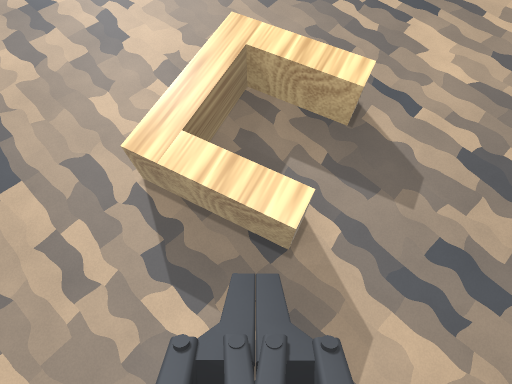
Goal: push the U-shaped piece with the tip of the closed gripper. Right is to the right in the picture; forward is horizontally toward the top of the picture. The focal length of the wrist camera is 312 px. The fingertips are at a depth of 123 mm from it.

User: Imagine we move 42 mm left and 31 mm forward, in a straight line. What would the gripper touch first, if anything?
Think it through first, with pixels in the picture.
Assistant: Path of the gripper's tip: [255, 294] to [159, 219]
Height above the table: 27 mm to 27 mm
Nothing is in the way.
Answer: Nothing

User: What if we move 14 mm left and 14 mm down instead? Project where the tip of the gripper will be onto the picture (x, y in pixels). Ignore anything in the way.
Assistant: [222, 298]

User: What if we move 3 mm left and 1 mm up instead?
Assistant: [247, 294]

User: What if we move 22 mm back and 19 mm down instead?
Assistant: [255, 354]

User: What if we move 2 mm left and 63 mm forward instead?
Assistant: [252, 156]
